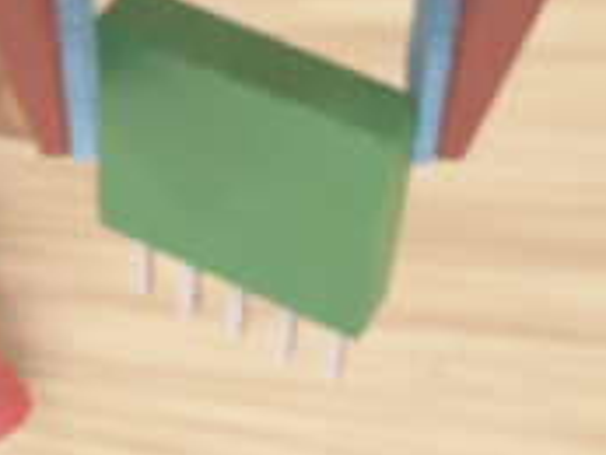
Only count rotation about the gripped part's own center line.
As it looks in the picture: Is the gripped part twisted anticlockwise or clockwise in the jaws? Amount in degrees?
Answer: 28.3° clockwise
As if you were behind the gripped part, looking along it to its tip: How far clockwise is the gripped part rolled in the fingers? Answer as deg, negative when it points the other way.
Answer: 28.3
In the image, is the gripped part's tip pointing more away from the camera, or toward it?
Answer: away
